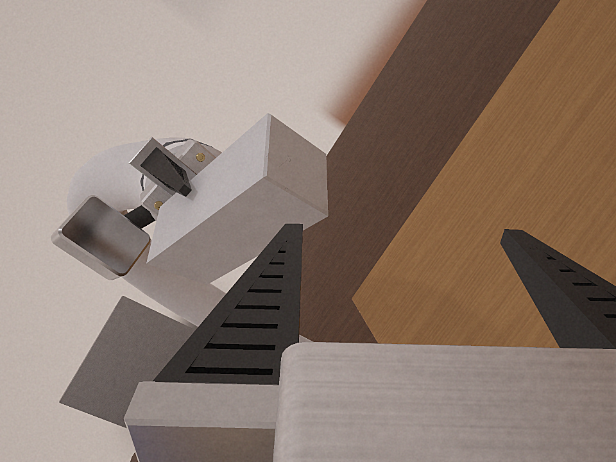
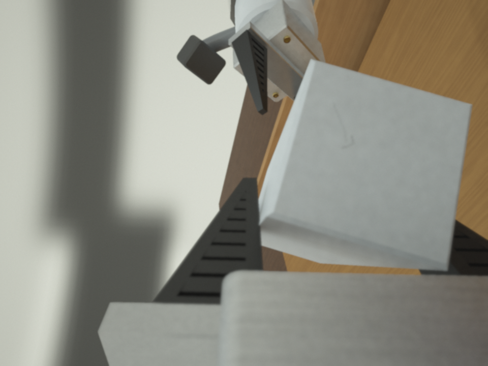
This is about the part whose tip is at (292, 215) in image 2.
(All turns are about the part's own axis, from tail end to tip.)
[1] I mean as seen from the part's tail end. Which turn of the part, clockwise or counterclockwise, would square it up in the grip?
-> Counterclockwise
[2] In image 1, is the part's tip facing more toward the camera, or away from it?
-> Toward
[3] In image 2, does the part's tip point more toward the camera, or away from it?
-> Away
